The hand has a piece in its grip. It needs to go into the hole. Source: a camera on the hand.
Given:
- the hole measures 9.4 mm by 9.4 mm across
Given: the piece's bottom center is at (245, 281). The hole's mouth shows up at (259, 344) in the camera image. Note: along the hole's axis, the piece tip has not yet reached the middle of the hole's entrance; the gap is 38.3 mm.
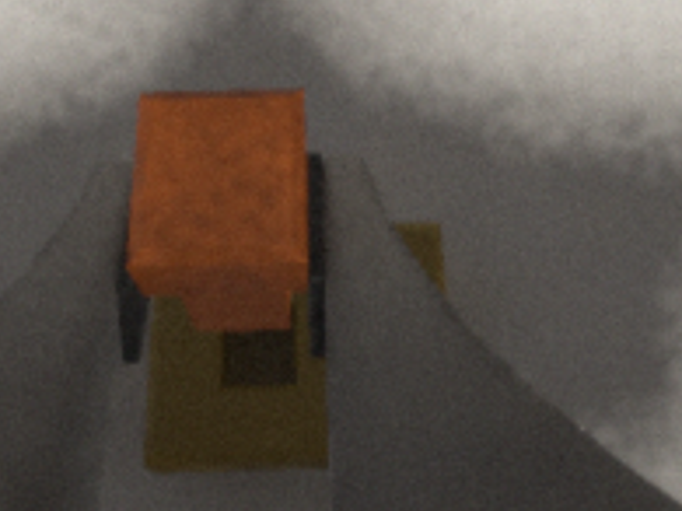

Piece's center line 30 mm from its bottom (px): (224, 192)
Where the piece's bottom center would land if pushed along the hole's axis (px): (261, 350)

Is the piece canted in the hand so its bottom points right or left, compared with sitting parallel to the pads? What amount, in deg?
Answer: 0°

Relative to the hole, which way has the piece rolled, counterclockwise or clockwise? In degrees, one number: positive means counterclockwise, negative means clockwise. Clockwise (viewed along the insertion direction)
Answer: 0

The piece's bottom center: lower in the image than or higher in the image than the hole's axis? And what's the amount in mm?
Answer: Lower, 1 mm
